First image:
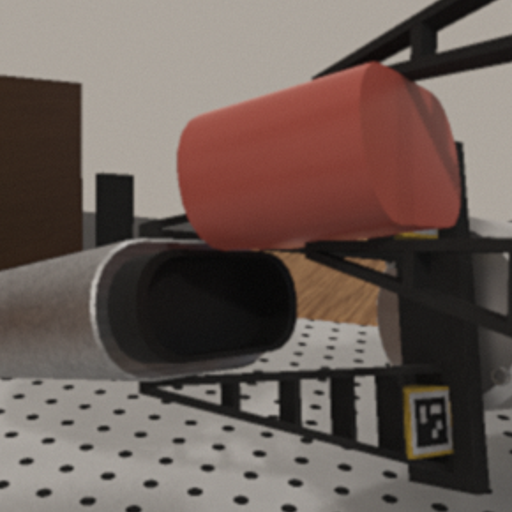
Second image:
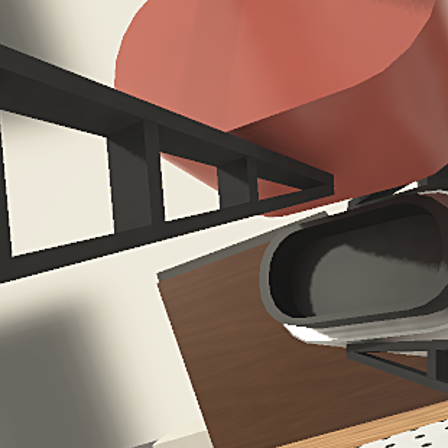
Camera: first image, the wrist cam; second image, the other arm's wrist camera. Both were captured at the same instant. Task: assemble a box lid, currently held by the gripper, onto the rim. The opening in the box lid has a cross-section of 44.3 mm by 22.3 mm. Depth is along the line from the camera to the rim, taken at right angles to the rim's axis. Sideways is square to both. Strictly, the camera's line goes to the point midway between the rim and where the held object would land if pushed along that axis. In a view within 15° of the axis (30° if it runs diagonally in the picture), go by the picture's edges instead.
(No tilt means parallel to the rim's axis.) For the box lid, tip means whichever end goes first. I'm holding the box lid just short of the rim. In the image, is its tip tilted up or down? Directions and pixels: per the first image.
Up
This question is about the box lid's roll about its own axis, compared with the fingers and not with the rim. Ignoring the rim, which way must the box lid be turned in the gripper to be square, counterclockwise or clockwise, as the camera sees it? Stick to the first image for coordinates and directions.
It must be turned clockwise in the gripper.
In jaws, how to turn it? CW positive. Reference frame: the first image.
+4°
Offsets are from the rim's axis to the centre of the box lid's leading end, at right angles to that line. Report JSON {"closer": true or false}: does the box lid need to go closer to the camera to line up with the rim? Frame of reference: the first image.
{"closer": true}
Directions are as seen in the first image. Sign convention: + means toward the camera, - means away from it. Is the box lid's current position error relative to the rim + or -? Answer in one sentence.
The error is -.
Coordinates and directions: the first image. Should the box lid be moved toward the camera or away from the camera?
toward the camera
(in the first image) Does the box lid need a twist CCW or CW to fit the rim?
It needs a 3° twist CW.
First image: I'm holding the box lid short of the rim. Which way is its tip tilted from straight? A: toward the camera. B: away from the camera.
A
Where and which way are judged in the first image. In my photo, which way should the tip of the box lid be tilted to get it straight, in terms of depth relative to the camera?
Away from the camera
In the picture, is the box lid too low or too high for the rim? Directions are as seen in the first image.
It's too high in the picture.
